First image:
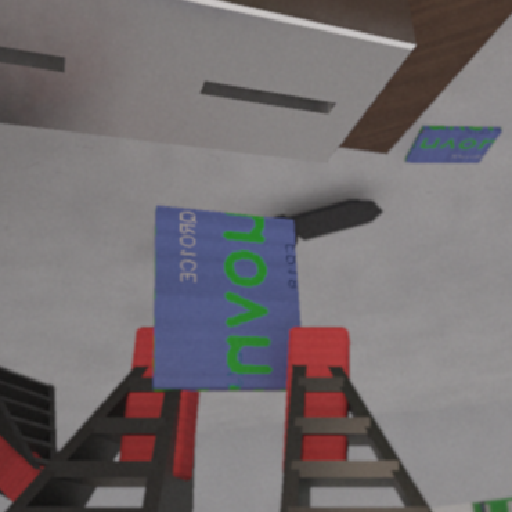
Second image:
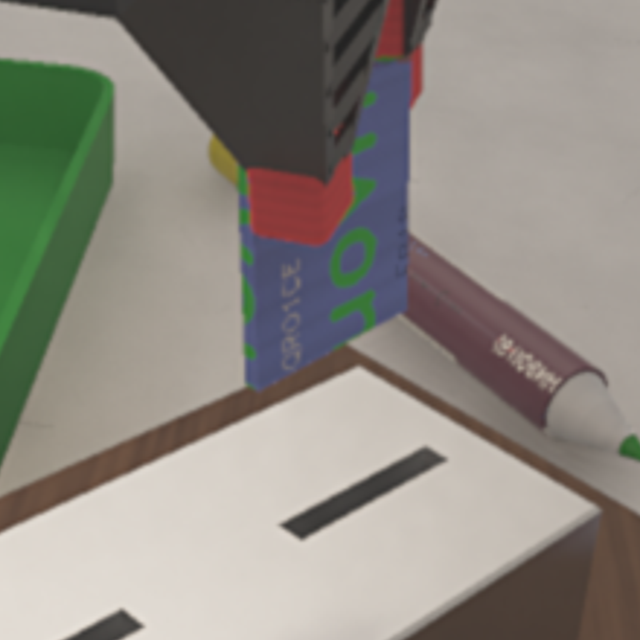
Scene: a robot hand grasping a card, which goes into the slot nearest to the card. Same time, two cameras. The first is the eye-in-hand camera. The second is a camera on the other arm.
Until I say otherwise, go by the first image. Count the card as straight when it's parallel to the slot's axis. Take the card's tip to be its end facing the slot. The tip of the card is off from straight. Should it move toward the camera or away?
toward

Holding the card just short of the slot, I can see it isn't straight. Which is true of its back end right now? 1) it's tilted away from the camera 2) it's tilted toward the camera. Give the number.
2

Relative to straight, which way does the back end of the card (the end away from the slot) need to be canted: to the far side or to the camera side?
Far side

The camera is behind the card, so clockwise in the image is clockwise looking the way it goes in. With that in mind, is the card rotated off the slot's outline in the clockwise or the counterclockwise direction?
It's rotated off in the counterclockwise direction.

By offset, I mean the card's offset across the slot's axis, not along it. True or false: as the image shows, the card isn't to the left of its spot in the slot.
False

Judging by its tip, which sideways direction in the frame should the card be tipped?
Left

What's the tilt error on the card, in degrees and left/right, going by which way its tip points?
2° right

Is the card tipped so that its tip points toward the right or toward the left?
Its tip points toward the right.

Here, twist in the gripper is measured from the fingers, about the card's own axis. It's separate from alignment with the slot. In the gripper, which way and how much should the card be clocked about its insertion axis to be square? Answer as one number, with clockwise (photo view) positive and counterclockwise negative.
-24°

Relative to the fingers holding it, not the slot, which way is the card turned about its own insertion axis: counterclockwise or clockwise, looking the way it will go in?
Clockwise

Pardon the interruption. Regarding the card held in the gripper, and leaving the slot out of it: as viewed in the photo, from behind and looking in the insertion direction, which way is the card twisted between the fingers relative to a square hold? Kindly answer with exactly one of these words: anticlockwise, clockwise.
clockwise

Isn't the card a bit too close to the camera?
Yes
